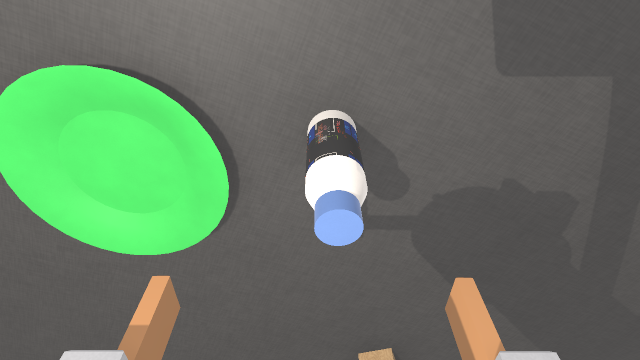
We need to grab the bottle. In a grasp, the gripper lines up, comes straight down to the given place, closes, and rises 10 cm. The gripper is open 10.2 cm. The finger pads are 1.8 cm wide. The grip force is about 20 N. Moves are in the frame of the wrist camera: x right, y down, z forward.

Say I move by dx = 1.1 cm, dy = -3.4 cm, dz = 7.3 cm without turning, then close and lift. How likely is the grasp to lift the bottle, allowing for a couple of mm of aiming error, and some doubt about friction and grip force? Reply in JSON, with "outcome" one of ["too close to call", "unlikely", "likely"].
{"outcome": "too close to call"}

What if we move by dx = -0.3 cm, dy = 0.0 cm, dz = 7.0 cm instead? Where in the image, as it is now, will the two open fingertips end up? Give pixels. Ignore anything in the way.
(220, 251) and (399, 252)

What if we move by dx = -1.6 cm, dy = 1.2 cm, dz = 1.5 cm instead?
(153, 308) and (398, 309)

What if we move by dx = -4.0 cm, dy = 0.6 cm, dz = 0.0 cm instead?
(69, 306) and (343, 307)
